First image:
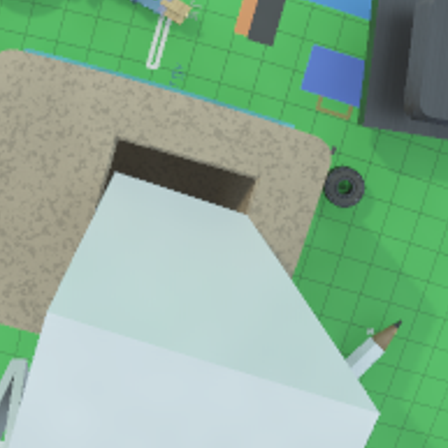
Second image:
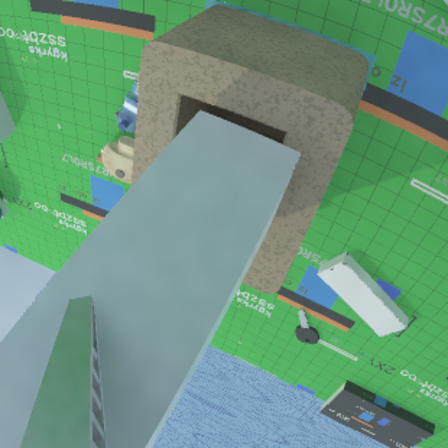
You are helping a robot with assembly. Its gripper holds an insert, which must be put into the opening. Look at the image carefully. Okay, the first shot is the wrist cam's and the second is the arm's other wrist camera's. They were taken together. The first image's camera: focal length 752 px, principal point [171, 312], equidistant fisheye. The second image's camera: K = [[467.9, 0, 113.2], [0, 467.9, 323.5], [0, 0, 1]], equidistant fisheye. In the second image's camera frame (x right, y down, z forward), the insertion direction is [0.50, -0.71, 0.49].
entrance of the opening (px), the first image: [167, 227]
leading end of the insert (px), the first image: [159, 257]
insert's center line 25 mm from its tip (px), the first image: [160, 277]
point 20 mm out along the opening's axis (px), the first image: [170, 241]
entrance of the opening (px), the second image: [221, 157]
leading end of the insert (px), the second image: [237, 171]
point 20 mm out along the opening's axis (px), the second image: [203, 181]
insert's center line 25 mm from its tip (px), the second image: [215, 205]
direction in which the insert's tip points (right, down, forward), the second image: [0.51, -0.73, 0.47]
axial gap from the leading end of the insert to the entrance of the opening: 4.6 mm
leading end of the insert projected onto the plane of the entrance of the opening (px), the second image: [241, 165]
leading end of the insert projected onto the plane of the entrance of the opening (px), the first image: [159, 254]
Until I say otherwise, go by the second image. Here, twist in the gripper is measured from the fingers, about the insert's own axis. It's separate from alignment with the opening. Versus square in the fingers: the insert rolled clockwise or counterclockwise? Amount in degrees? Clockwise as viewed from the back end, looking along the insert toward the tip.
19 deg clockwise
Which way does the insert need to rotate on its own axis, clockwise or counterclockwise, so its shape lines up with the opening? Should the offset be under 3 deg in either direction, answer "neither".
neither
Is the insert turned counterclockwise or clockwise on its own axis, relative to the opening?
clockwise
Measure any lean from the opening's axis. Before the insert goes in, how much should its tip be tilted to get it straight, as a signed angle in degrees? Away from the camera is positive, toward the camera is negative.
+2°
